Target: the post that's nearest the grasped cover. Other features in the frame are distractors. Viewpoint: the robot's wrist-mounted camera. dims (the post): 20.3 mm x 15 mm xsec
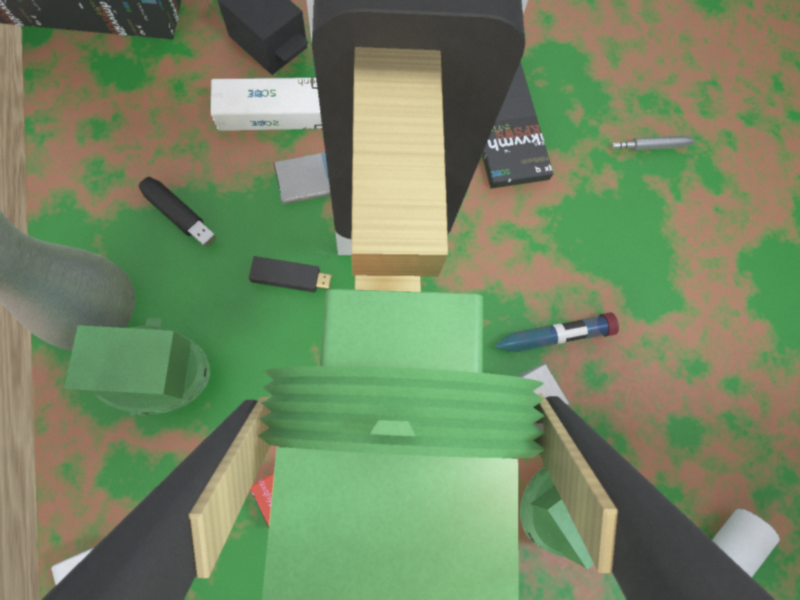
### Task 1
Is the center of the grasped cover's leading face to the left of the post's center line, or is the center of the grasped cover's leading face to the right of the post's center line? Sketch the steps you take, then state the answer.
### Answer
Leading end at [405, 305], post at [397, 265]
Gap along the axis ≈ 10.9 mm
Pushed straight on, it lands at [405, 254]
Its miss has a component of 7.4 px right
Scale that way ≈ 4.64 px/mm
Offset = 7.4 / 4.64 = 1.6 mm
Final answer: right
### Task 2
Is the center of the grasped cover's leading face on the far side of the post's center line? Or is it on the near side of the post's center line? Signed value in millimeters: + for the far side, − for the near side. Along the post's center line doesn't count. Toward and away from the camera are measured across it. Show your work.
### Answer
Leading end at [405, 305], post at [397, 265]
Gap along the axis ≈ 10.9 mm
Pushed straight on, it lands at [405, 254]
Its miss has a component of 10.8 px to the near side
Scale that way ≈ 1.56 px/mm
Offset = 10.8 / 1.56 = 6.9 mm
Final answer: -6.9
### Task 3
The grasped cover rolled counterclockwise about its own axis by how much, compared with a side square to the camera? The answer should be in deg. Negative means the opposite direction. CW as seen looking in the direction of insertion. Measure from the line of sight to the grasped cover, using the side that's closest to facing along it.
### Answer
3
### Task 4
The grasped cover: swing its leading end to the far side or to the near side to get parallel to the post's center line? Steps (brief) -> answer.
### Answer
Leading end at [405, 305]
50 mm back along its center line: [394, 572]
If it were straight, that would be at [409, 575]
The difference has a component of 2.0 px to the far side
At about 1.28 px/mm, that's 2.0 / 1.28 = 1.6 mm
Its back end leans asin(1.6 / 50) = 2° that way, so its leading end points to the near side
Final answer: far side
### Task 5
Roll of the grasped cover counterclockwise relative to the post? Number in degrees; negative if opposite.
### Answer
7
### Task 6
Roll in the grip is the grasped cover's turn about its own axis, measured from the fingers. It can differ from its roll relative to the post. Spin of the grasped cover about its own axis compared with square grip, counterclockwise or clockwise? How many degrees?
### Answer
counterclockwise, 3°
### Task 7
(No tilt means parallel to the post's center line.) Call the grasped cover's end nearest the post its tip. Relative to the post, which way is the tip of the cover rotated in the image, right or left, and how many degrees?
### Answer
Right, 3 degrees
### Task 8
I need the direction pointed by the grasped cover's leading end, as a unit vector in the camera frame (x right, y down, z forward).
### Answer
[0.05, -0.97, 0.23]
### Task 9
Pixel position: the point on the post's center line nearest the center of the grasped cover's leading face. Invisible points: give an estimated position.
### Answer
[398, 313]
